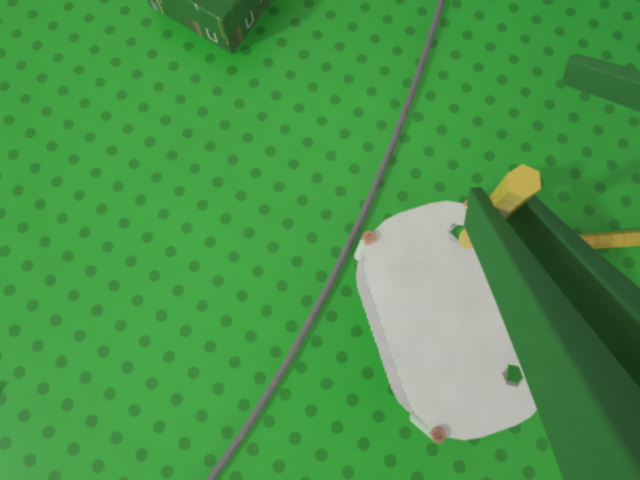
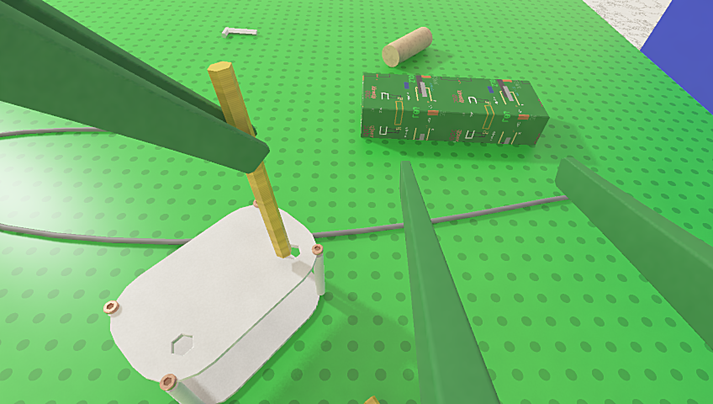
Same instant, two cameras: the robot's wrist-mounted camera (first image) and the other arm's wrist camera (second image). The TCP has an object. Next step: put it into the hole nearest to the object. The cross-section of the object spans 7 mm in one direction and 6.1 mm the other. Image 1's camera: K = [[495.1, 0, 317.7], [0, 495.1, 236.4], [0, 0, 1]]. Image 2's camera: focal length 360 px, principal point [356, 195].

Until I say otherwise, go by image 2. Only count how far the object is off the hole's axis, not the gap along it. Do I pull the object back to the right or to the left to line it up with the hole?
right
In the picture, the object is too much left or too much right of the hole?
Too much left
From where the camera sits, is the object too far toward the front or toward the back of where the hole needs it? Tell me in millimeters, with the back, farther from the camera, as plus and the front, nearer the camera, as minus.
-2.8 mm
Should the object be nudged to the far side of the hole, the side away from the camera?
Yes
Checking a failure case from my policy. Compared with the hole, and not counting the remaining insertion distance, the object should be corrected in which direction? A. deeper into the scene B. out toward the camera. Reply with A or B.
A
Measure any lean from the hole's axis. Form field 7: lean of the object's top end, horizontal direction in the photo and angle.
Left, 5°
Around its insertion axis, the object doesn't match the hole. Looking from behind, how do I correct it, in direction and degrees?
Counter-clockwise by 17°
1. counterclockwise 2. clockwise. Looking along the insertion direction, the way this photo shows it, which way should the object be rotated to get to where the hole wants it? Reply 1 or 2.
1
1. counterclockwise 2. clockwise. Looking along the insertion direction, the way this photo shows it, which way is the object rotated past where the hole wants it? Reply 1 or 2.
2
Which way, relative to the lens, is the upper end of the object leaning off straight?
Away from the lens
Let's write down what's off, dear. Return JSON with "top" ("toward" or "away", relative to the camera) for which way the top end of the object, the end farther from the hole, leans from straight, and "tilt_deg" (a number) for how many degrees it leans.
{"top": "away", "tilt_deg": 8}
